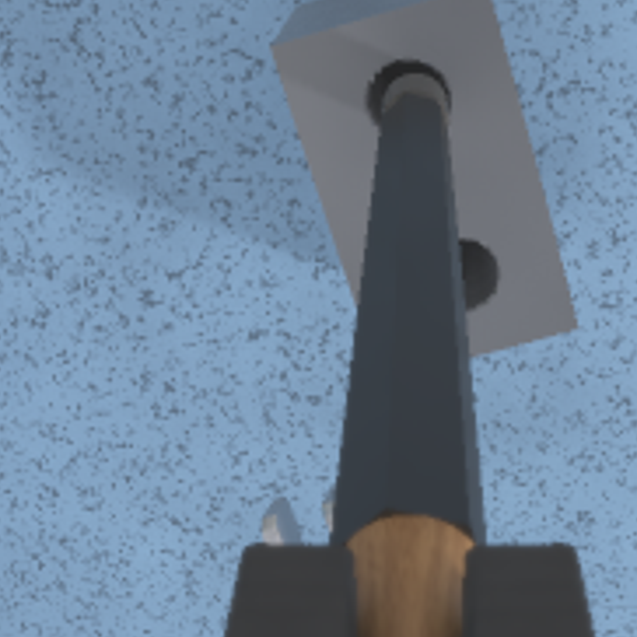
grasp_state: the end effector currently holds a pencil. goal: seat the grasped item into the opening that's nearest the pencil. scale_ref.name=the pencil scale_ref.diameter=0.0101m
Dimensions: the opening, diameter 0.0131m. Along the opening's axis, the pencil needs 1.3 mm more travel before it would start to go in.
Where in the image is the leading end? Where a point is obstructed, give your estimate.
(415, 103)
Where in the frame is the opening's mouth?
(408, 101)
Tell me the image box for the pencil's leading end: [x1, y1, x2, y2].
[389, 78, 440, 127]
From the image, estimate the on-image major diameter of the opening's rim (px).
82 px
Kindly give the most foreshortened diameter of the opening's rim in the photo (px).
79 px
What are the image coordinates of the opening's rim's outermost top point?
(408, 61)
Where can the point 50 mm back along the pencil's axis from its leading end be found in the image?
(414, 206)
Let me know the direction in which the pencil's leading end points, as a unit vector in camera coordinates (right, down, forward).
[0.01, -0.32, 0.95]
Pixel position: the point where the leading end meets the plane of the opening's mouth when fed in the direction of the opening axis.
(415, 101)
